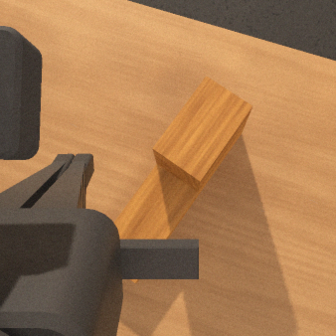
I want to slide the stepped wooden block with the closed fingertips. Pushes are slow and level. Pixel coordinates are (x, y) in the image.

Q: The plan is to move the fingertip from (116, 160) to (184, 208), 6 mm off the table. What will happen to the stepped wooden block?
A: It slides, and turns counterclockwise by about 40° (seen from above).

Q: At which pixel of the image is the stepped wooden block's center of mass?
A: (187, 162)

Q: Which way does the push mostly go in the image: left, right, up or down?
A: right
